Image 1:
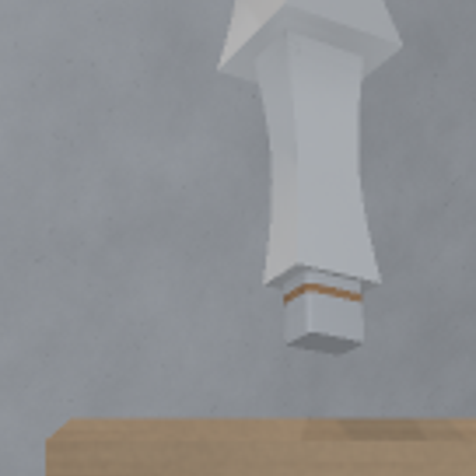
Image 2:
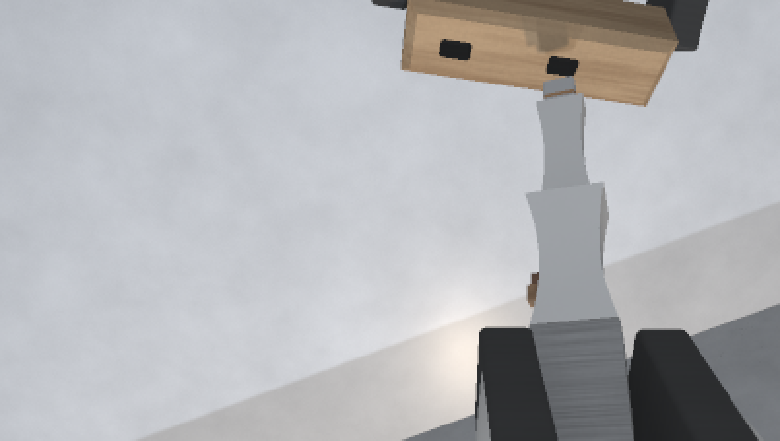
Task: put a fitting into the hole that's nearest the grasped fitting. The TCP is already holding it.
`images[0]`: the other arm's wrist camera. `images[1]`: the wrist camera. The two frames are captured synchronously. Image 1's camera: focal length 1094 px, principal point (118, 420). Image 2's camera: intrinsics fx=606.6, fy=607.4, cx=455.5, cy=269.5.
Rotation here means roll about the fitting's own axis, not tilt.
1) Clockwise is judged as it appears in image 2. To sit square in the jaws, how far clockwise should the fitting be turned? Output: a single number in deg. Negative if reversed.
19.1
